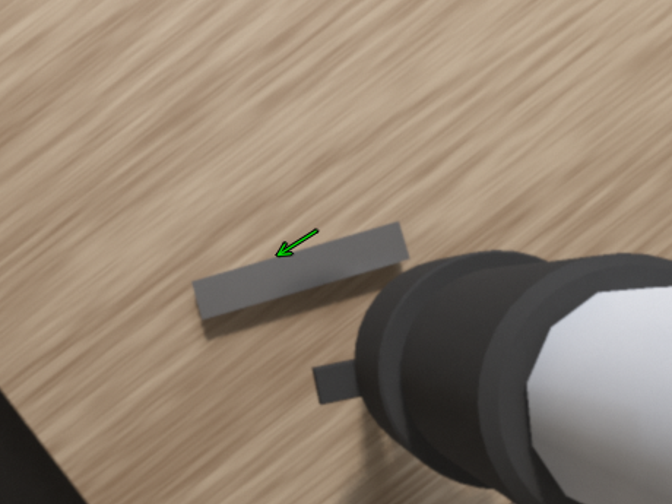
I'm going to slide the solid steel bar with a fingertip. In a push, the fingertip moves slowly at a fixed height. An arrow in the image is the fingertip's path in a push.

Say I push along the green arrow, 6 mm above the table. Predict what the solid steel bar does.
It slides along with almost no turn.
